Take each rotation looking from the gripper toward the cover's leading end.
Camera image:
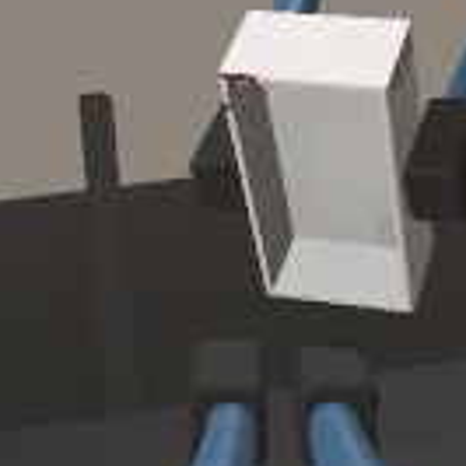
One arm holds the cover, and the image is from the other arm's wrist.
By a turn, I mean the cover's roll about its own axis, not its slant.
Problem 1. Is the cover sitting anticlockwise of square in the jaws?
yes
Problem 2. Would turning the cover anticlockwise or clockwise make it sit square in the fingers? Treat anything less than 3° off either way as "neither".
clockwise
